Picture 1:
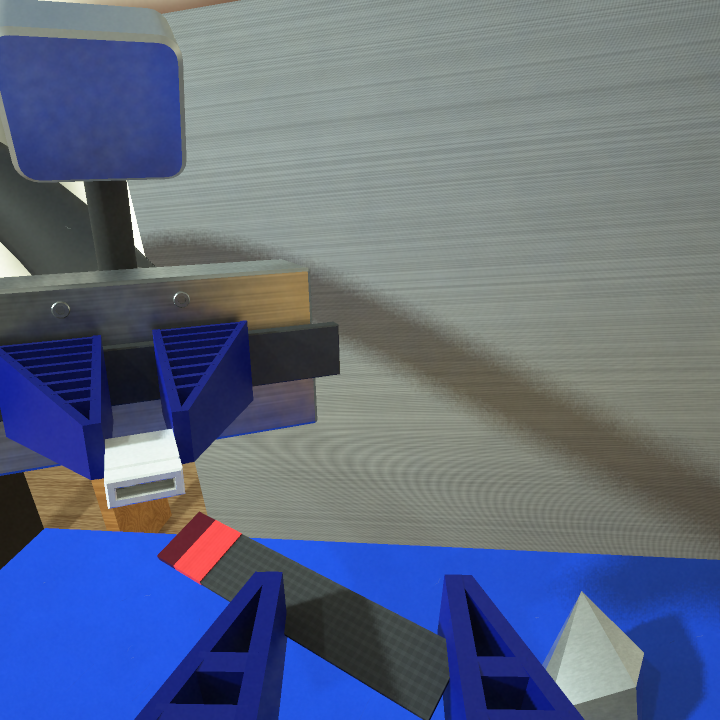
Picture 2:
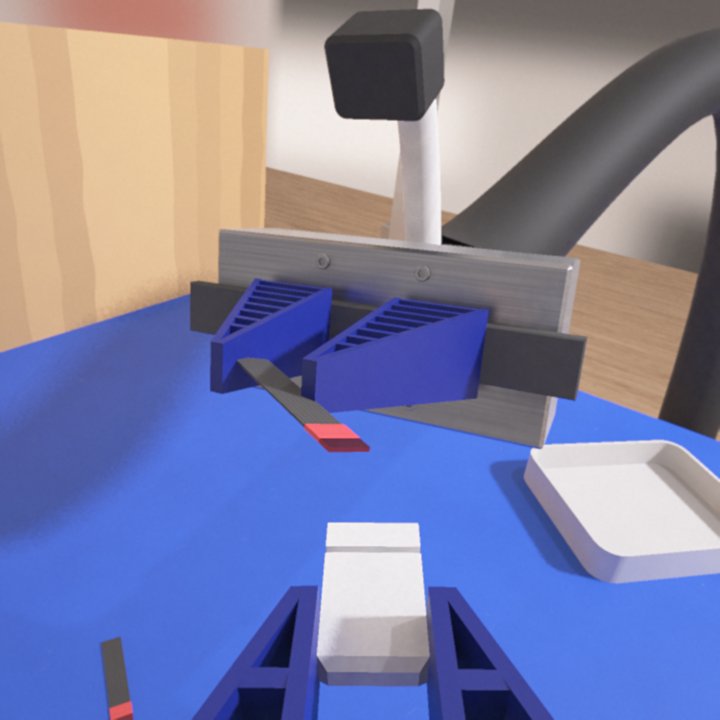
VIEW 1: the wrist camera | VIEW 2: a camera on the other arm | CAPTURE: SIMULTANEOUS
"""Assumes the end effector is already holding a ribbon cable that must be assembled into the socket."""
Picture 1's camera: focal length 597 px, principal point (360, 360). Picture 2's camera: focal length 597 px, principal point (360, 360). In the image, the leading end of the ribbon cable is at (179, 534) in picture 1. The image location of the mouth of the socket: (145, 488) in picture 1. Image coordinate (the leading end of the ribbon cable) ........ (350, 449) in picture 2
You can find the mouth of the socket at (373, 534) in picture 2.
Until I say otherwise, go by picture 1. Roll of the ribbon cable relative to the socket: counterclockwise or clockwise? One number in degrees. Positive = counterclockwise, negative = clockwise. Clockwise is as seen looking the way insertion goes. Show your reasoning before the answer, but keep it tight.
Across its tip, its midline runs from (157, 557) to (200, 513)
Matched to the socket, that would run from (155, 549) to (202, 521)
So it's rolled about 21° counterclockwise
So: 21

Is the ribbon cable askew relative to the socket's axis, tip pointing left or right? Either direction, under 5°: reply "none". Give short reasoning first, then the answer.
Tip at (179, 534)
30 mm back along its center line: (324, 615)
If it were straight, that would be at (205, 661)
The difference has a component of 131.7 px right
At about 8.04 px/mm, that's 131.7 / 8.04 = 16.4 mm
Its tail end leans asin(16.4 / 30) = 33° that way, so its tip points left
So: left

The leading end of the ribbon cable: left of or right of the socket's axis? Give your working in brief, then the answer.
Tip at (179, 534), socket at (145, 488)
Gap along the axis ≈ 20.5 mm
Pushed straight in, it lands at (169, 482)
Its miss has a component of 24.0 px right
Scale that way ≈ 5.53 px/mm
Offset = 24.0 / 5.53 = 4.3 mm
So: right

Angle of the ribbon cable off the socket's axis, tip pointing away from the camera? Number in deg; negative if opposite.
-7

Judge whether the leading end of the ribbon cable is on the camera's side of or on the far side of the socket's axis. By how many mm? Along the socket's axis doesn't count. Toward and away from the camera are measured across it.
camera's side, 0.3 mm

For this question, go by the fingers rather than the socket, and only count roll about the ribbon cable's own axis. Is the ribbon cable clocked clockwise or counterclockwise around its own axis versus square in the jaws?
counterclockwise
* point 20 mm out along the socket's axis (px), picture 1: (152, 541)
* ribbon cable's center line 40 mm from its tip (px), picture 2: (264, 371)
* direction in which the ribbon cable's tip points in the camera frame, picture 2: [0.53, 0.36, -0.77]
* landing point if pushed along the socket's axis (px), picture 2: (346, 532)

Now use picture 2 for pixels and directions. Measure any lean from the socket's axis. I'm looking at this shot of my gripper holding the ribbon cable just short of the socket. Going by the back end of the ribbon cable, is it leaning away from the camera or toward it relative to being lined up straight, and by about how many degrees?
Away from the camera, 7°

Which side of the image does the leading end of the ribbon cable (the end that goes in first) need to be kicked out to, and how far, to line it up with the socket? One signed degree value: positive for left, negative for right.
33°
